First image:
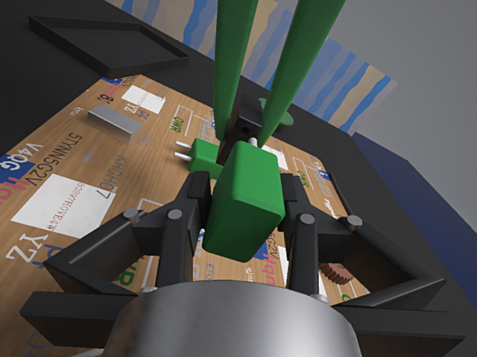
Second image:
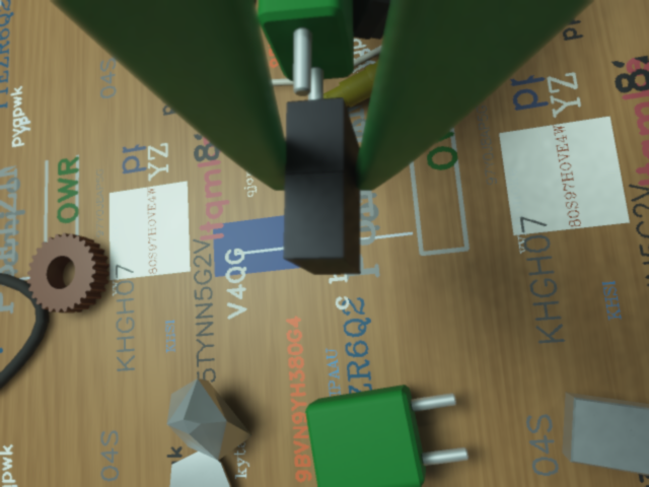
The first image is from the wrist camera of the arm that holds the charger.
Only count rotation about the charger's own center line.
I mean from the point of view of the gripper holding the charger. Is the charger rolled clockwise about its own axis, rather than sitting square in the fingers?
yes

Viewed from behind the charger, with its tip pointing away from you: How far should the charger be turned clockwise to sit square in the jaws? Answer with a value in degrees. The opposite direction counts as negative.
-24

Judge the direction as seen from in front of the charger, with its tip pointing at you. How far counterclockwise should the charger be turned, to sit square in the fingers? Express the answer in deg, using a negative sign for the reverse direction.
-24

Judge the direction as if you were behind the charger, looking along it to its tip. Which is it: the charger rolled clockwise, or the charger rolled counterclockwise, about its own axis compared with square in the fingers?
clockwise
